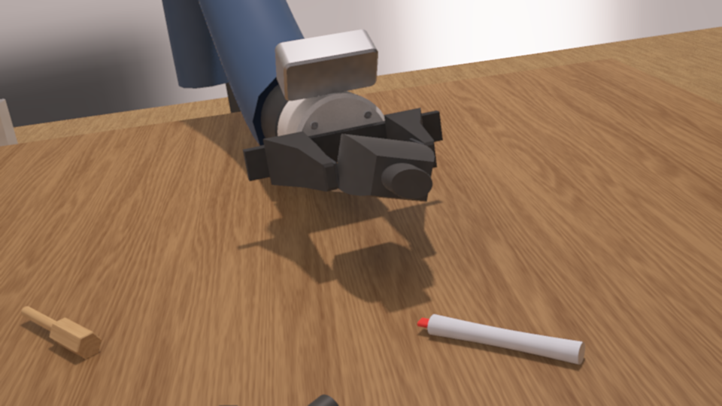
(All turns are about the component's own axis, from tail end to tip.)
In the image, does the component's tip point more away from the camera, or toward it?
toward
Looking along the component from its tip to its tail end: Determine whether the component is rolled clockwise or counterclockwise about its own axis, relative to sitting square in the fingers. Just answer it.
clockwise
